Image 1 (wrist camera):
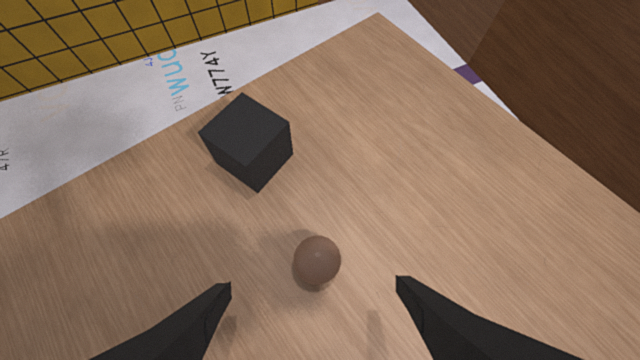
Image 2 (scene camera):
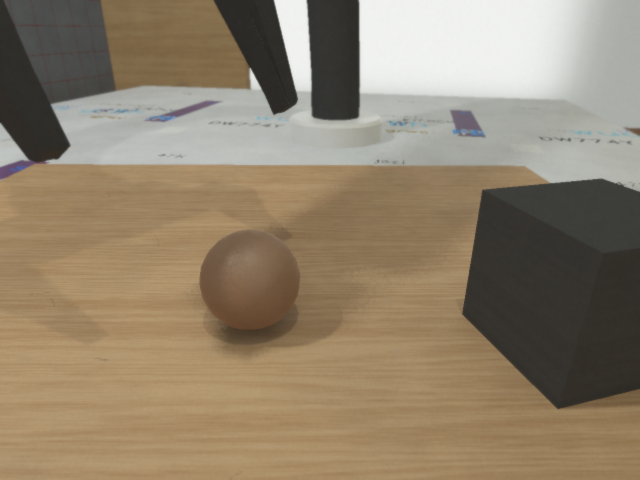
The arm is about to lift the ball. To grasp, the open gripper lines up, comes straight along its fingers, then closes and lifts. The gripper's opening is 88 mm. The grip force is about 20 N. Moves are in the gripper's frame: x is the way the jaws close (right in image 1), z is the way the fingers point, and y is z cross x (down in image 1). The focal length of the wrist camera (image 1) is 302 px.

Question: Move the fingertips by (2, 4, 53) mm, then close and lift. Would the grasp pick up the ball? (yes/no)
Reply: yes

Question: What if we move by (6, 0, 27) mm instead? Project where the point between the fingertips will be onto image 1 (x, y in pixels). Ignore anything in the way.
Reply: (323, 267)

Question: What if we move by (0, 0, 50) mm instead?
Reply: (313, 256)

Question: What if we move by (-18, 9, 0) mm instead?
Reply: (281, 303)

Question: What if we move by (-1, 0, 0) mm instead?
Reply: (312, 286)

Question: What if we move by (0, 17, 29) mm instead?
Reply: (314, 293)

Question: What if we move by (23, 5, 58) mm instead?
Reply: (344, 257)

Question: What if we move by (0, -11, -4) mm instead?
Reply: (313, 268)
